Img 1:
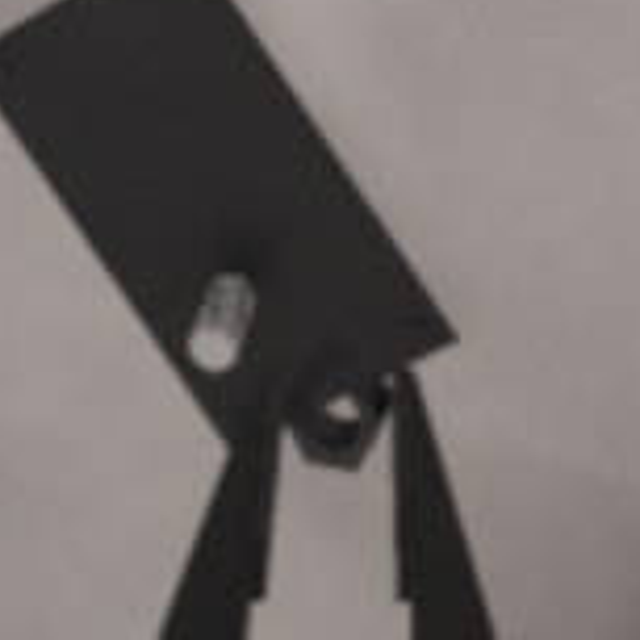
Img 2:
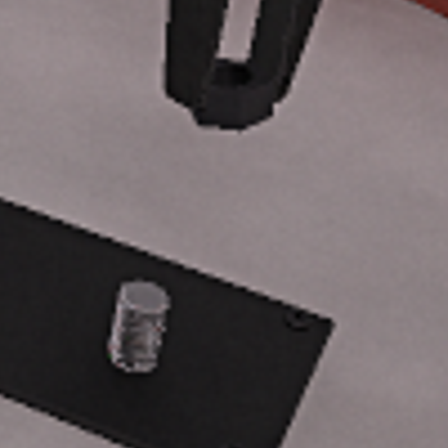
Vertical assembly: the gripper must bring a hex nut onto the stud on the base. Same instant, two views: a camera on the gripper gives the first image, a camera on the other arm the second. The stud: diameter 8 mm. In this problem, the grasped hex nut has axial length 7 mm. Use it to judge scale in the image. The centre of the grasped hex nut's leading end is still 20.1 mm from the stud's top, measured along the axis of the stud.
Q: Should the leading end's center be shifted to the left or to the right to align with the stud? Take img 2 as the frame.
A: Left
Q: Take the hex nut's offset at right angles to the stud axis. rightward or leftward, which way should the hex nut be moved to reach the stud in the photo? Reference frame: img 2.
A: leftward
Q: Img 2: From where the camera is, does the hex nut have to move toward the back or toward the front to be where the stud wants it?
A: front
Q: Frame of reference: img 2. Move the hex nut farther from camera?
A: No
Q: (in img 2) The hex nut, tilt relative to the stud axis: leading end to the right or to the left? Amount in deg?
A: Right, 13.1 degrees
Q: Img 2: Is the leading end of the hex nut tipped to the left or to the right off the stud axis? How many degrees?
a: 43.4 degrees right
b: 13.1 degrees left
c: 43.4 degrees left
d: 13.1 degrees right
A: d
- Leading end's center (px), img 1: (344, 387)
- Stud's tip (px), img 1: (212, 349)
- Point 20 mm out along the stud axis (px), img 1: (173, 457)
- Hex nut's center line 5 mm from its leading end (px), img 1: (333, 410)
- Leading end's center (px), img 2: (230, 112)
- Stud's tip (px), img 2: (144, 294)
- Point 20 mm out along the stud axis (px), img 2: (165, 190)
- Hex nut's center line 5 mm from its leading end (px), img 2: (228, 85)
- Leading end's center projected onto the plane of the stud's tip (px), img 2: (208, 211)
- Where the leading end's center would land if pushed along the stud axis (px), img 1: (364, 284)
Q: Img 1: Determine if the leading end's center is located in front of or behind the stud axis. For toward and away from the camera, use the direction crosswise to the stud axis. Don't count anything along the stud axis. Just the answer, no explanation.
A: In front
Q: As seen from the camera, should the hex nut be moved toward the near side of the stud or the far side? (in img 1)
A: far
